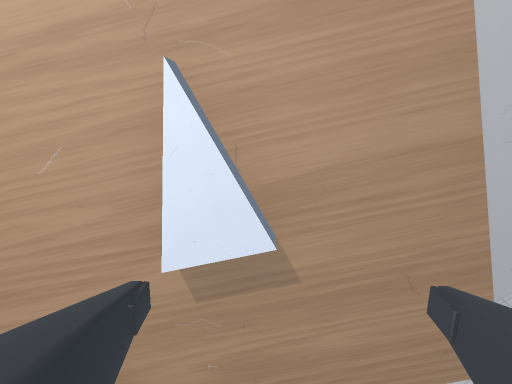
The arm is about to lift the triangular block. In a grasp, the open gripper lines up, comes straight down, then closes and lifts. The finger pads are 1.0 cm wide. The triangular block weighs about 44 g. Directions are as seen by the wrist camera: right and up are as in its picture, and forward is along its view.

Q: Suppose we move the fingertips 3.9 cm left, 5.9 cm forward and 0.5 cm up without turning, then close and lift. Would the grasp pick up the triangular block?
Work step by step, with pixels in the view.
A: Open fingertips: (106, 248) and (286, 251)
Their height above the table: 1.3 cm
Way in: clear.
The fingers overlap it by 0.6 cm from their tips.
Width at the pads: 5.4 cm
Once gripped, the pads press on it about 5° from head-on.
Weight: about 44 g
Center of mass: (205, 194), 2.7 cm horizontally from the middle of where it's gripped
The pads can hold that.
Answer: Yes.
